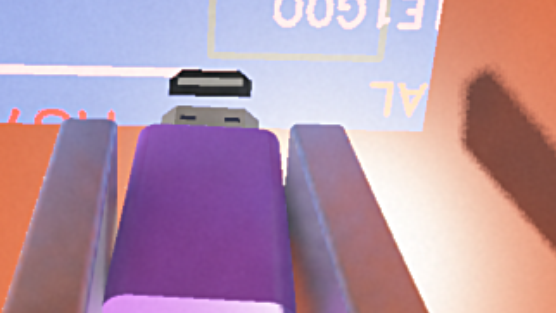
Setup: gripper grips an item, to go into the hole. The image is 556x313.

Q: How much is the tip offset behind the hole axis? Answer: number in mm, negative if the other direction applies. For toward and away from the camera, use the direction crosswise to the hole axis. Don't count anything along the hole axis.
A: -3.9
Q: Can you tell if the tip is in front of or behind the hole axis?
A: In front
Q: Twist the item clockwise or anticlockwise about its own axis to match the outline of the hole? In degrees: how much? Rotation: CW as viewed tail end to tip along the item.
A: 1° anticlockwise
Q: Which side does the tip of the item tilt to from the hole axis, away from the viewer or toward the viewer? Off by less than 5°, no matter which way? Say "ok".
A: ok
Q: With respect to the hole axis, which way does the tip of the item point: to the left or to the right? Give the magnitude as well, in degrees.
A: 3° right
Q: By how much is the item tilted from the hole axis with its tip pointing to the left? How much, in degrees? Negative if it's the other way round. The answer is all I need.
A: -3
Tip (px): [210, 120]
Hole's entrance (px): [210, 83]
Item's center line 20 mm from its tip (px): [206, 189]
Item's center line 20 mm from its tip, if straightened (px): [213, 183]
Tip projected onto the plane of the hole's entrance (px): [207, 62]
